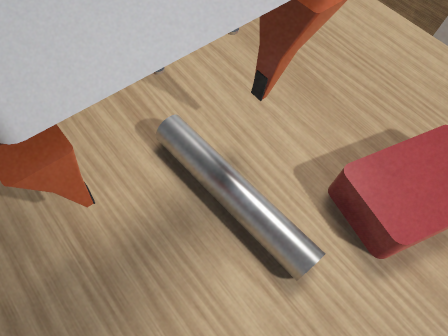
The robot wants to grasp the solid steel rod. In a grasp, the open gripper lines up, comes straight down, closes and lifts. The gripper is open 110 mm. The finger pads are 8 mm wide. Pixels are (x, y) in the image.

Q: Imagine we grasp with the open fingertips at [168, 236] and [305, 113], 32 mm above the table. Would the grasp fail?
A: Yes
